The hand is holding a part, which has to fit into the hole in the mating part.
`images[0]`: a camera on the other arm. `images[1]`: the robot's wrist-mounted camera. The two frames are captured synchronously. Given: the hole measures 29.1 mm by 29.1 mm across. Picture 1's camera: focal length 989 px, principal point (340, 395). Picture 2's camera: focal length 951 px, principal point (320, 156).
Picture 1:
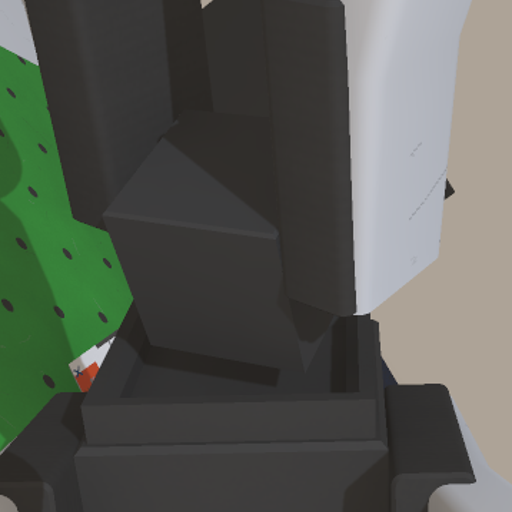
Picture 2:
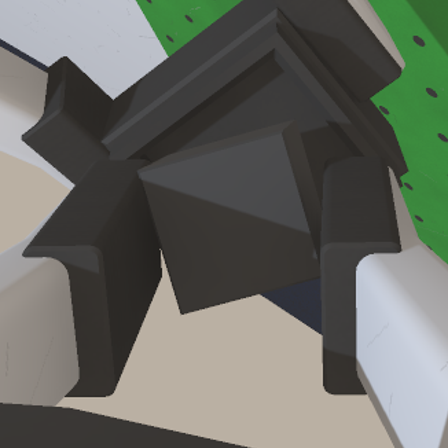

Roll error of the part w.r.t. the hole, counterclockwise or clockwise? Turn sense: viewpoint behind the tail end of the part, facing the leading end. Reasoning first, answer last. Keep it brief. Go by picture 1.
Across its leading end, its midline runs from (190, 292) to (332, 315)
Matched to the hole, that would run from (182, 311) to (337, 295)
So it's rolled about 21° clockwise
So: clockwise
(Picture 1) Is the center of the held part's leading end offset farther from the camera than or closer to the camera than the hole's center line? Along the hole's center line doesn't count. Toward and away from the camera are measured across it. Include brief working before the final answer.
Picture 1: leading end at (259, 303), hole at (241, 340)
Picture 2: leading end at (250, 200), hole at (258, 172)
Let g be the gap along the axis, d the offset away from picture 1's camera, and s the offset to the right in picture 1
s ≈ 2.9 mm
In picture 1 it looks 4.9 mm out along the axis: 0.91 g + 0.42 d = 4.9
In picture 2 it looks -1.6 mm across the axis (right is positive): 0.68 d - 0.74 s = -1.6
Solving: g = 5.0 mm, d = 0.8 mm
So: farther
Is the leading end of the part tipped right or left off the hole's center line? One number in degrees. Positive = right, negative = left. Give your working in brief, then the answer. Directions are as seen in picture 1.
Leading end at (259, 303)
20 mm back along its center line: (229, 184)
If it were straight, that would be at (249, 159)
The difference has a component of 21.4 px left
At about 8.0 px/mm, that's 21.4 / 8.0 = 2.7 mm
Its tail end leans asin(2.7 / 20) = 8° that way, so its leading end points right
So: 8
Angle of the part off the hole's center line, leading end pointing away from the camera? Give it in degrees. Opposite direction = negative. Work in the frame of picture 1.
19
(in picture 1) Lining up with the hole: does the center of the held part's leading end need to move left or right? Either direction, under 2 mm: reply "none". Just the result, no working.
left
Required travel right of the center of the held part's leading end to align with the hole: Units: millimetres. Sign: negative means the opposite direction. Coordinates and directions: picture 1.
-2.9
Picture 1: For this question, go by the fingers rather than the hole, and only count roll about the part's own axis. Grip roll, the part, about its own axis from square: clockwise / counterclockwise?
counterclockwise
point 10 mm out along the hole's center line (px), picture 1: (235, 273)
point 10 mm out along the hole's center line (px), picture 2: (260, 199)
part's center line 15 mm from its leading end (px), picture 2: (238, 215)
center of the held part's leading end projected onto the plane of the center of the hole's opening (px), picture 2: (250, 186)
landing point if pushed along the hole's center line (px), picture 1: (261, 336)
